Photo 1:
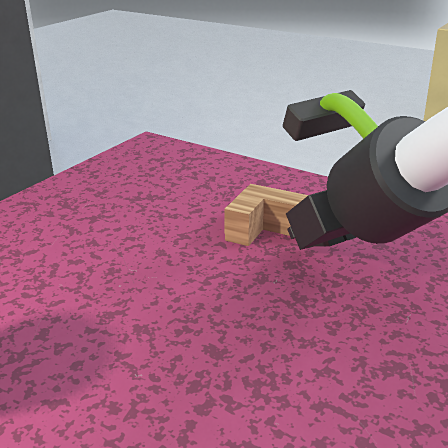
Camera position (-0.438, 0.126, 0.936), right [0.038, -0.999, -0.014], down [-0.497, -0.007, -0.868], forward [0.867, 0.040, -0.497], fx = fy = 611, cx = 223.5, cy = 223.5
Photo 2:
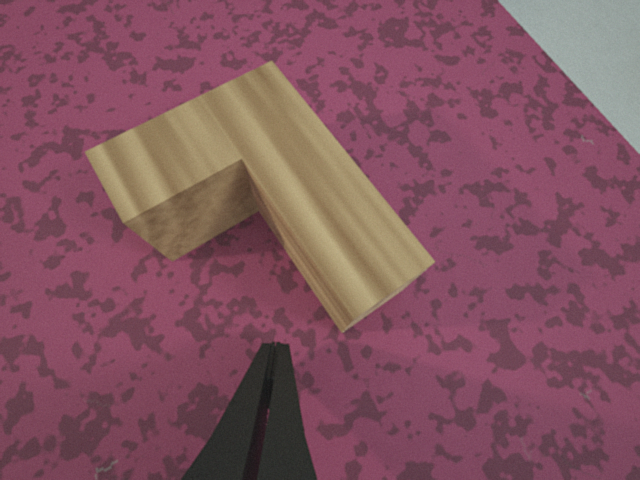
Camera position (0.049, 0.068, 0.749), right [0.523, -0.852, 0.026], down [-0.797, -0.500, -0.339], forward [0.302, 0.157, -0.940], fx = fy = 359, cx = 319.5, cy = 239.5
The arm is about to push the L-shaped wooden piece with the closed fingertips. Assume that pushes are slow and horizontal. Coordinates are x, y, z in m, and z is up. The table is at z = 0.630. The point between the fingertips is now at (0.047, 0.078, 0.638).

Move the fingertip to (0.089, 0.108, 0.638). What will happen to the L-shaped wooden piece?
It slides, and turns counterclockwise by about 10° (seen from above).

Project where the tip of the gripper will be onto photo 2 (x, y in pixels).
(273, 198)

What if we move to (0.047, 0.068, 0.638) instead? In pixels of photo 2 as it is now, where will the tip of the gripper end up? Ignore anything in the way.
(306, 375)

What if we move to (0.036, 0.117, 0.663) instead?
(104, 304)

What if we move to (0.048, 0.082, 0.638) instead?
(267, 345)

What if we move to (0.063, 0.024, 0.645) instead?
(479, 411)
